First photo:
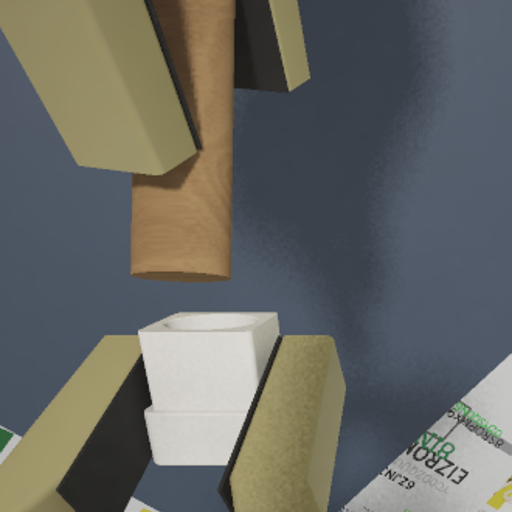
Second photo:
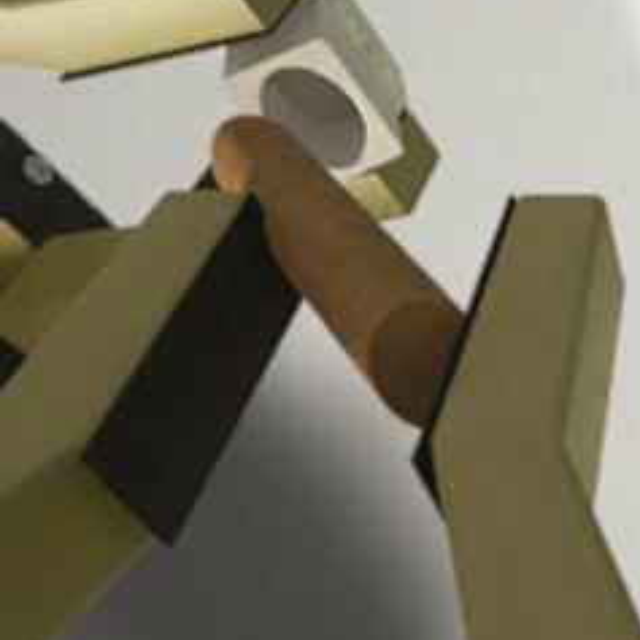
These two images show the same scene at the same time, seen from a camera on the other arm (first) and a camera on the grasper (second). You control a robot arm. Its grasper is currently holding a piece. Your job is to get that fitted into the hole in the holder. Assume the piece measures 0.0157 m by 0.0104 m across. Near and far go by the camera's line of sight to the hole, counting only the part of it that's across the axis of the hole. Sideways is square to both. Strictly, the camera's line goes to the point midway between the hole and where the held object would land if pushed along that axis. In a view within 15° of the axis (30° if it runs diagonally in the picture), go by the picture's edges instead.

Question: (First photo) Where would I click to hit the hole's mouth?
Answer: (211, 321)
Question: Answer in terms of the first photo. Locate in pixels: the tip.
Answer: (181, 277)
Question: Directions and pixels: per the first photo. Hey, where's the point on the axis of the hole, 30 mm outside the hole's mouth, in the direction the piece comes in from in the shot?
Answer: (182, 138)
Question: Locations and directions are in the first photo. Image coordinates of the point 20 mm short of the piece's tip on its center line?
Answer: (183, 153)
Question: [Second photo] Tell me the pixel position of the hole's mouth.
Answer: (316, 119)
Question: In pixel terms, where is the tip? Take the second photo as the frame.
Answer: (266, 171)
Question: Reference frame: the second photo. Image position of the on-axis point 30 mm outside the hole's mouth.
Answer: (319, 249)
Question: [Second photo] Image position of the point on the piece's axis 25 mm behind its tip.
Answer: (335, 252)
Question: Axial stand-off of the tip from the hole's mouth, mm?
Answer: 8.9 mm
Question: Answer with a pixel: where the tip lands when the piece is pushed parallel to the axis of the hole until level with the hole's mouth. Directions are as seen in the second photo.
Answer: (268, 136)
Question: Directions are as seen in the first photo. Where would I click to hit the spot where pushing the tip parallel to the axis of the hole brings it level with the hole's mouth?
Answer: (190, 330)
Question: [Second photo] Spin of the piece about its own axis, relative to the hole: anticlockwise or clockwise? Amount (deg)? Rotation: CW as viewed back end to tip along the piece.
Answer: 6° clockwise
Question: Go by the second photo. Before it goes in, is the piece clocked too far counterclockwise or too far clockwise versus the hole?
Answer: clockwise
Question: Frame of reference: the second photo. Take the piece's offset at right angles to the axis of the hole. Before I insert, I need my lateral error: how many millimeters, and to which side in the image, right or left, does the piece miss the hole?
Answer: 5.5 mm, left
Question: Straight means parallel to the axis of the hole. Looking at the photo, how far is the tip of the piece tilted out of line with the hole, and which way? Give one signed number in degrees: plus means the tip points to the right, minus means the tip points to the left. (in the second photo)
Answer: -16°
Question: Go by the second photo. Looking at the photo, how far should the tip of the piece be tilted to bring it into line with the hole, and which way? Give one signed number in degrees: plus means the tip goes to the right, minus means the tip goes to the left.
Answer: 16°
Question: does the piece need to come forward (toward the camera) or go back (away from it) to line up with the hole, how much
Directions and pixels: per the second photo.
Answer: forward, 2.9 mm
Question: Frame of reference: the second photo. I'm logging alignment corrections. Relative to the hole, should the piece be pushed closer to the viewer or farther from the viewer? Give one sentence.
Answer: It should be pushed closer to the viewer.
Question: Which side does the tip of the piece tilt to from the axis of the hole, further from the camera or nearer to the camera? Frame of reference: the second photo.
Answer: Further
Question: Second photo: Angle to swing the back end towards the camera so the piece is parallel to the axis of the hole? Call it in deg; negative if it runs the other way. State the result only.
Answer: -11
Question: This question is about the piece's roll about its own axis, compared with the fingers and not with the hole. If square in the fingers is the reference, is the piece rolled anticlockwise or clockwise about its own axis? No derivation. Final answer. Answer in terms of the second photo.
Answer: Anticlockwise
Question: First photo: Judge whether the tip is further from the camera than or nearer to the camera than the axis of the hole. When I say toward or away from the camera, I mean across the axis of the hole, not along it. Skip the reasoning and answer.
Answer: Nearer
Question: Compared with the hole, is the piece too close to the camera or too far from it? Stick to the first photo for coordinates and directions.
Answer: Too close
